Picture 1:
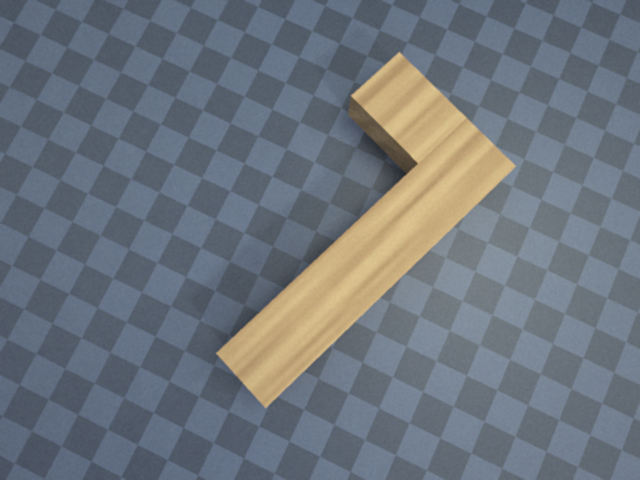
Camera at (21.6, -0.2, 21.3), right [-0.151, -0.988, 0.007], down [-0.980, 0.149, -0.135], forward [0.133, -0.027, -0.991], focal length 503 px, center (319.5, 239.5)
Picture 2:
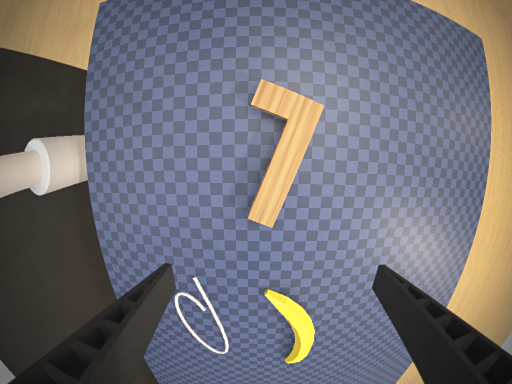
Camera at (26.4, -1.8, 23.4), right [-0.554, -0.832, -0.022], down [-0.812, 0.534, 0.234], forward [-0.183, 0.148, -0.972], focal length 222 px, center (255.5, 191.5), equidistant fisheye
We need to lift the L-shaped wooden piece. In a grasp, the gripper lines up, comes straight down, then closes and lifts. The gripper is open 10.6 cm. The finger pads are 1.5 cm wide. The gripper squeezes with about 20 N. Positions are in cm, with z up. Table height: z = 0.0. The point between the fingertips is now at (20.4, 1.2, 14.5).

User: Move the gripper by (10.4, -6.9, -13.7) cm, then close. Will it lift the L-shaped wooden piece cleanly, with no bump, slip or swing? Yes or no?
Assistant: No

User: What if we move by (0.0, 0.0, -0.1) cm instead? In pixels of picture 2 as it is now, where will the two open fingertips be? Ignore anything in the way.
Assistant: (174, 275) and (374, 276)

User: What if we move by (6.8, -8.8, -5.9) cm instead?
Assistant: (248, 82) and (392, 97)

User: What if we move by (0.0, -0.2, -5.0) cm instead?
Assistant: (200, 235) and (348, 237)

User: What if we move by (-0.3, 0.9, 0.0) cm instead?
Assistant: (166, 286) and (362, 289)

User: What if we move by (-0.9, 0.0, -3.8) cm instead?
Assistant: (201, 254) and (355, 255)

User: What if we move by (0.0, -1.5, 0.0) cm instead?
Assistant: (195, 264) and (397, 261)

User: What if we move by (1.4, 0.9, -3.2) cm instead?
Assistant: (167, 236) and (333, 241)

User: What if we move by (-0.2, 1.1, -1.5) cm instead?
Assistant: (171, 271) and (350, 275)
